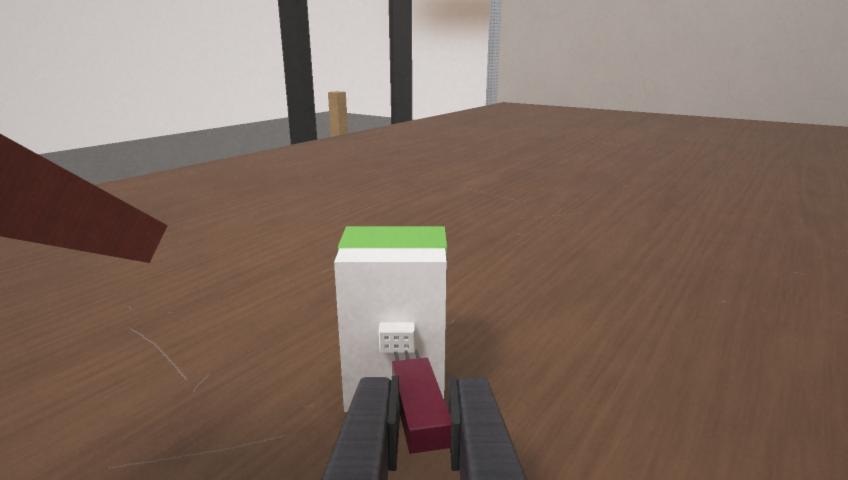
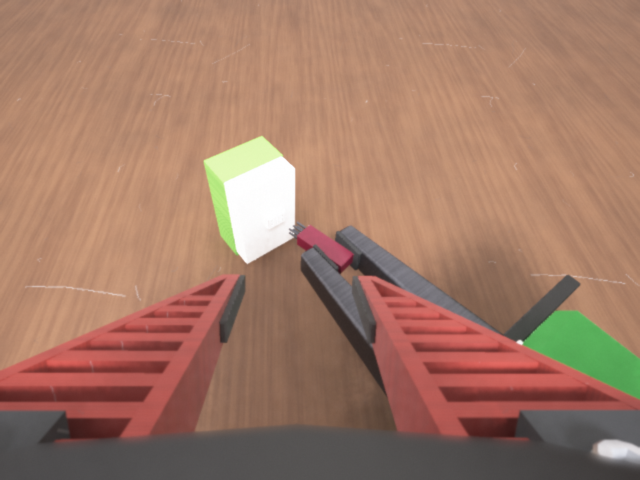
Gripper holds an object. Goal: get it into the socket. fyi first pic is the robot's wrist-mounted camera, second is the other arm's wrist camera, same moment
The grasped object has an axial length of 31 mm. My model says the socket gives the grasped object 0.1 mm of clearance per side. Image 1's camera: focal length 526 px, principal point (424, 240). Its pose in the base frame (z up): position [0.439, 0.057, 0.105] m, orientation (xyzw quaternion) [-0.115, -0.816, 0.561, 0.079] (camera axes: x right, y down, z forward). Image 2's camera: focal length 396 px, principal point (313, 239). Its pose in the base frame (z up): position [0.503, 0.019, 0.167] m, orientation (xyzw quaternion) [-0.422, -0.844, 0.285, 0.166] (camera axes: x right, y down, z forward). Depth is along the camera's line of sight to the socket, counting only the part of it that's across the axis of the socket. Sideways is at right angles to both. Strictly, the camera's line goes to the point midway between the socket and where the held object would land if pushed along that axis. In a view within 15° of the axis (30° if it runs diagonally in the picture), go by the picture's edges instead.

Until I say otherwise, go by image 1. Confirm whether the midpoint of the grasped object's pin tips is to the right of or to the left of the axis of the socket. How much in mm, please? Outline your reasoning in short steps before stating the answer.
Tip at (405, 356), socket at (396, 342)
Gap along the axis ≈ 8.6 mm
Pushed straight in, it lands at (406, 337)
Its miss has a component of 10.0 px to the right
Scale that way ≈ 3.79 px/mm
Offset = 10.0 / 3.79 = 2.6 mm
Answer: Right, 2.6 mm
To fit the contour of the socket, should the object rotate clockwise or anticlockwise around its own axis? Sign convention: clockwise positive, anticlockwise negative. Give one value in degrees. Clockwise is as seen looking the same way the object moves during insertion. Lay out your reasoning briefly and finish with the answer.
Across its tip, its midline runs from (394, 357) to (417, 355)
Matched to the socket, that would run from (394, 357) to (417, 355)
So it's rolled about 0°
Answer: 0
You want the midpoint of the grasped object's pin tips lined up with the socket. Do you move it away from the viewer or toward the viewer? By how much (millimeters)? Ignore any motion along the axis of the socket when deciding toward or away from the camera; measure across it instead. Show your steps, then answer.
Image 1: tip at (405, 356), socket at (396, 342)
Image 2: tip at (293, 227), socket at (277, 220)
Let g be the gap along the axis, d the offset away from image 1's camera, and s the offset to the right in image 1
s ≈ 2.6 mm
In image 1 it looks 3.2 mm out along the axis: 0.53 g + 0.85 d - 0.01 s = 3.2
In image 2 it looks 7.1 mm out along the axis: 0.83 g + 0.48 d + 0.27 s = 7.1
Solving: g = 8.6 mm, d = -1.6 mm
Answer: Away, 1.6 mm
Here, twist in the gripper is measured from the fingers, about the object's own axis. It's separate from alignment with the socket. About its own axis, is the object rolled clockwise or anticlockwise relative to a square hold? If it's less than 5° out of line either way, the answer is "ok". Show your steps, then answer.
Across its tip, its midline runs from (394, 357) to (417, 355)
Square in the fingers, that would run from (394, 357) to (417, 355)
So it's rolled about 0°
Answer: ok
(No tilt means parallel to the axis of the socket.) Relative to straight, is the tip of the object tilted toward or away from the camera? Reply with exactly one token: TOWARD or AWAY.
AWAY
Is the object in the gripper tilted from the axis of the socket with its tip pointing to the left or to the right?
Left
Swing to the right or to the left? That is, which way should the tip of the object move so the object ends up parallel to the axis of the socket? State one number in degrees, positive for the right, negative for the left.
+11
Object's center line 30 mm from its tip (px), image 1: (430, 437)
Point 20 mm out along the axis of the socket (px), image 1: (392, 389)
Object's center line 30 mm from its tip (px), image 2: (346, 263)
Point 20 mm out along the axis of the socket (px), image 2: (303, 248)
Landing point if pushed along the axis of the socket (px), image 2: (282, 215)
